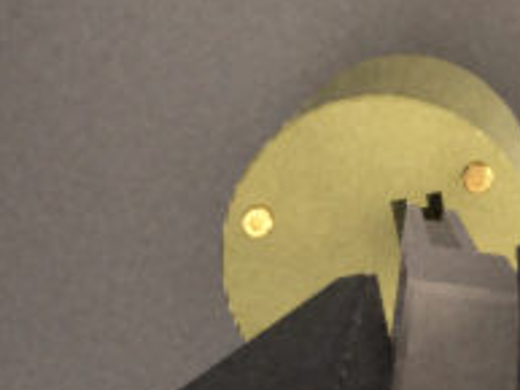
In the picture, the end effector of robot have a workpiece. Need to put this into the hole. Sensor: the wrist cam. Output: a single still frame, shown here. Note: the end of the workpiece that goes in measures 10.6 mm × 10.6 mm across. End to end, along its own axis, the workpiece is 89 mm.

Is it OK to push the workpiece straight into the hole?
No. Swing the workpiece's rear end 4.1° left and 13.6° away from the camera, pivoting on its tip. Roll it 20.3° counterclockwise, as seen from its rear end. Shift the workpiece 2 mm left. Then slide it straight in.
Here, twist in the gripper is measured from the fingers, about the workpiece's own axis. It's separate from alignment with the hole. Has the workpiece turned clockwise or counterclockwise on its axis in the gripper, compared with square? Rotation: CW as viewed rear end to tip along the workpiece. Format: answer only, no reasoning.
clockwise
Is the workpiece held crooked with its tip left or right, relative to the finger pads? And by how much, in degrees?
9.4° left
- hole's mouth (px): (420, 221)
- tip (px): (428, 233)
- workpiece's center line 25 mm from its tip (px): (433, 254)
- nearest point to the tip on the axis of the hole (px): (419, 228)
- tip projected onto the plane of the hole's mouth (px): (429, 225)
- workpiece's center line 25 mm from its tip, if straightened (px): (417, 285)
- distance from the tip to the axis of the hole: 2 mm
